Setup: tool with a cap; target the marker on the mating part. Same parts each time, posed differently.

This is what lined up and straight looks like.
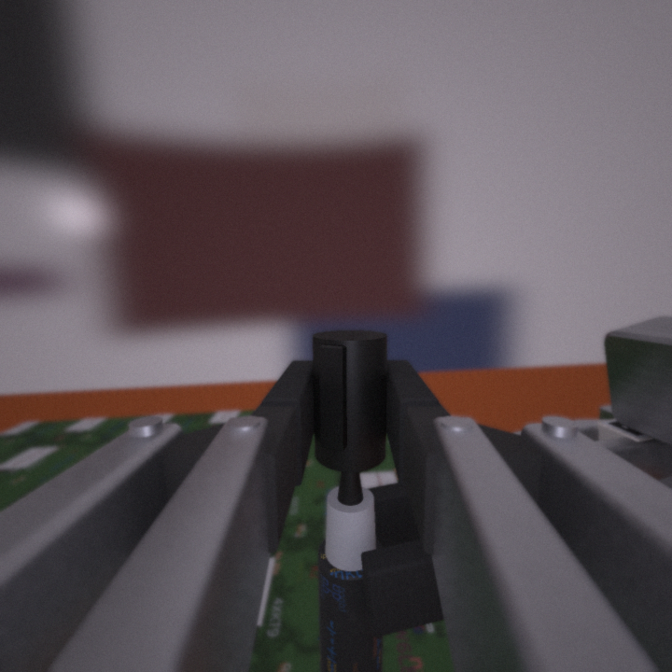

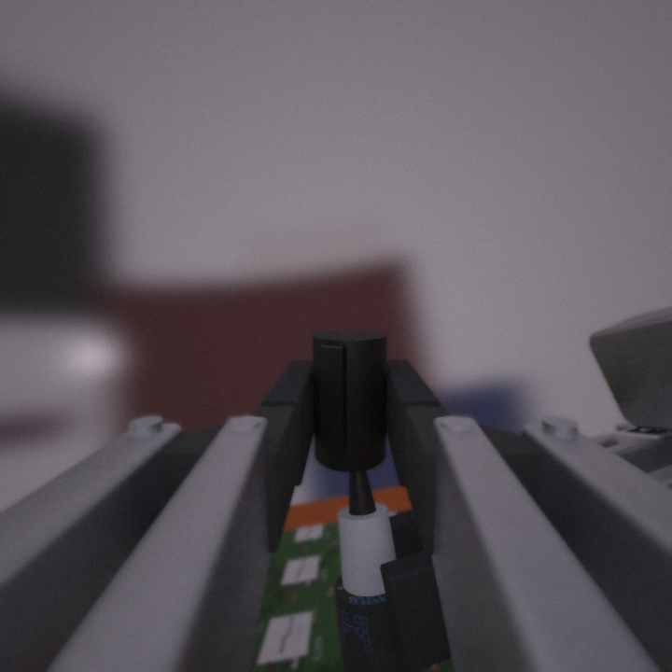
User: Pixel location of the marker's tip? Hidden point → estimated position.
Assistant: (357, 467)

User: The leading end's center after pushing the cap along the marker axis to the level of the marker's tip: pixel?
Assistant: (351, 466)

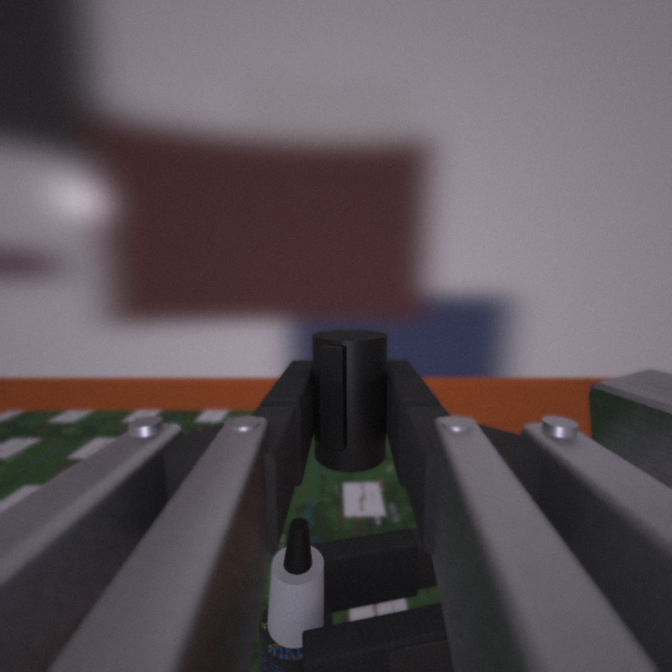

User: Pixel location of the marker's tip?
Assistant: (299, 523)

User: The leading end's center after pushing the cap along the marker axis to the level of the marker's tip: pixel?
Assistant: (347, 498)

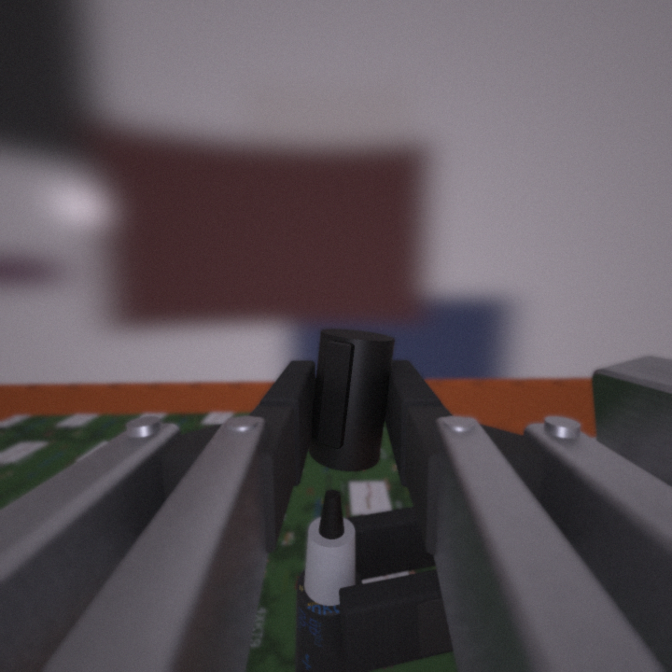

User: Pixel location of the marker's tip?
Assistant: (332, 493)

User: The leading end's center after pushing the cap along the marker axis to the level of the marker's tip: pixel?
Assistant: (342, 492)

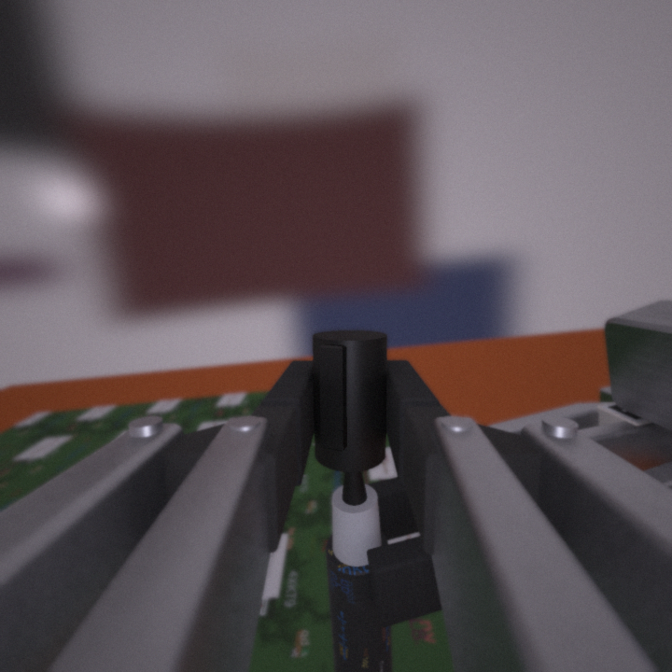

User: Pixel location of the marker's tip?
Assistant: (352, 462)

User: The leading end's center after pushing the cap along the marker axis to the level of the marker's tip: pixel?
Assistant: (350, 466)

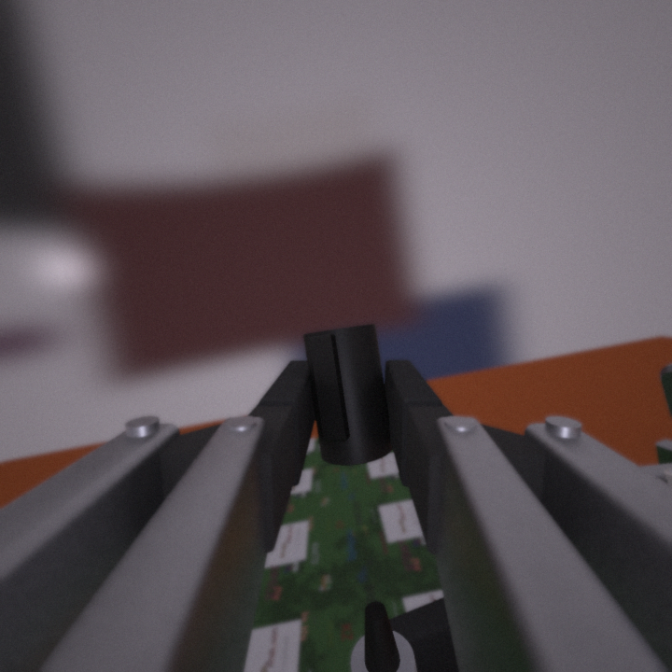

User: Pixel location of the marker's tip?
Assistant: (375, 610)

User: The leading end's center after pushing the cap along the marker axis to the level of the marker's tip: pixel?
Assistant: (368, 528)

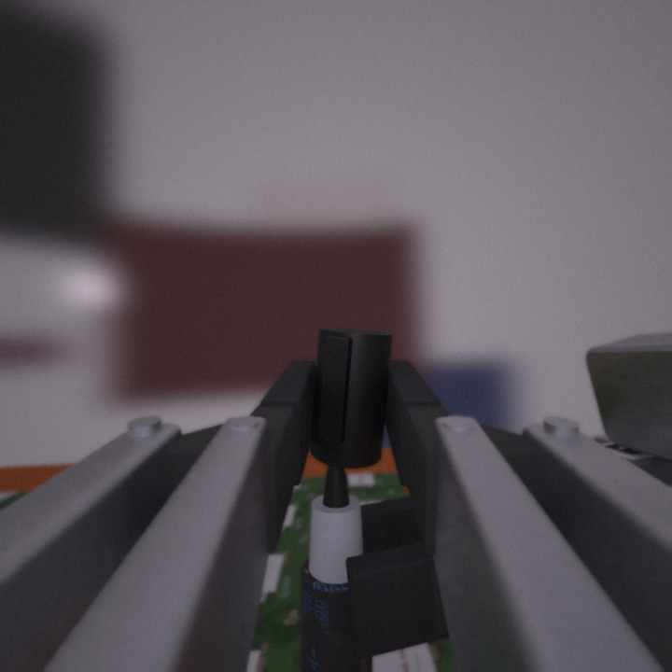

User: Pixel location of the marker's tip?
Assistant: (336, 460)

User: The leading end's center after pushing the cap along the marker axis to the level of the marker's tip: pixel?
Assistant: (345, 460)

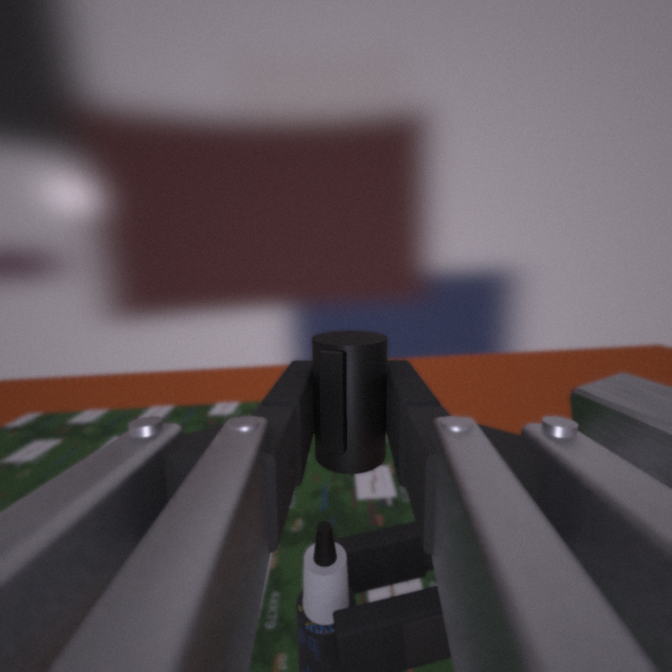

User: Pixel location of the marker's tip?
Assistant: (324, 525)

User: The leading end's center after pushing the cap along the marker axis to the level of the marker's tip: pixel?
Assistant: (350, 534)
